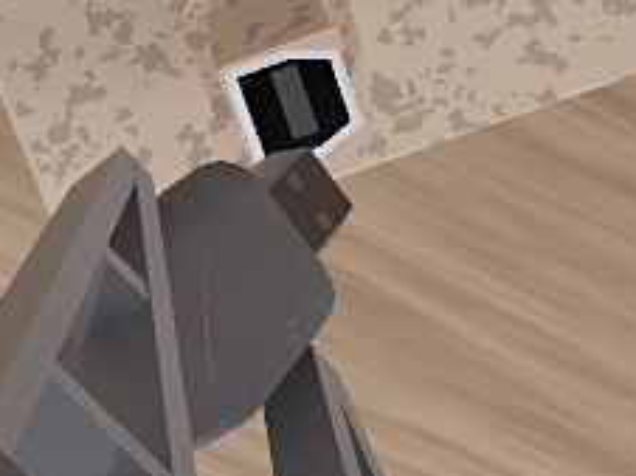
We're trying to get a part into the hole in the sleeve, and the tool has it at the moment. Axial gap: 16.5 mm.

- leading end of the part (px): x=296, y=199
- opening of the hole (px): x=296, y=106
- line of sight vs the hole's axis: 24°
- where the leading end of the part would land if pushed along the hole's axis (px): x=270, y=116
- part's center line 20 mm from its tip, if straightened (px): x=335, y=324
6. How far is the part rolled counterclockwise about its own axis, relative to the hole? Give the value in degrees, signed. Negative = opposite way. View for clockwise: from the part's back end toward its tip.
+21
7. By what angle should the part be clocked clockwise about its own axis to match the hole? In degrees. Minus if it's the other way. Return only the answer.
+21
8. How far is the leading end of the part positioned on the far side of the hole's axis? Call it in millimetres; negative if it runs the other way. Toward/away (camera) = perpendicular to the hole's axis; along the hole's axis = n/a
+0.1
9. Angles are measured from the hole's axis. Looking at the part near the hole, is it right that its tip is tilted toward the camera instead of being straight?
No
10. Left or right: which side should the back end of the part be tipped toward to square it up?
Right
